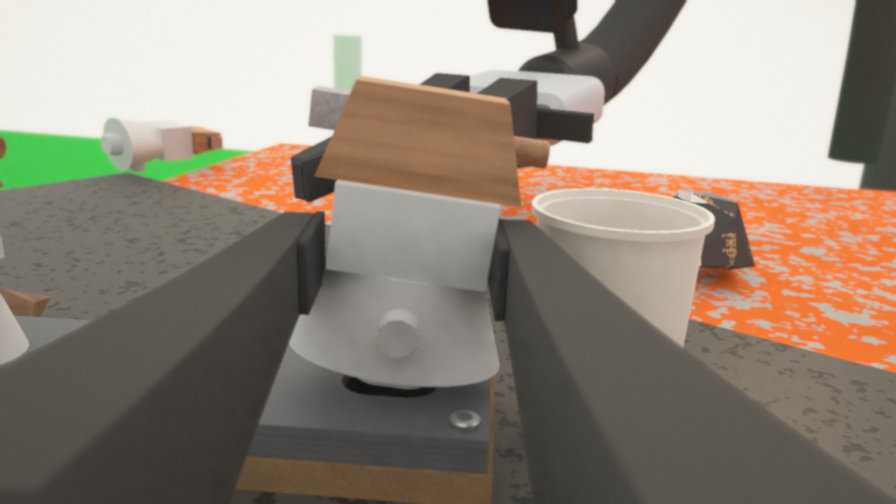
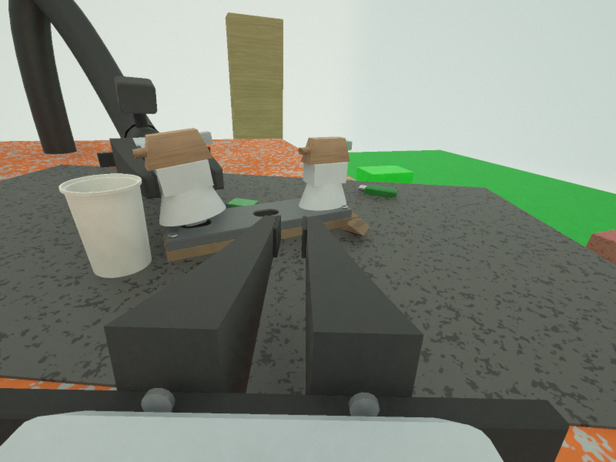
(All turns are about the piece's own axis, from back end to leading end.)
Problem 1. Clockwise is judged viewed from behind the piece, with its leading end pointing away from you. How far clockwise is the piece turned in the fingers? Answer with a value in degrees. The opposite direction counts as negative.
0
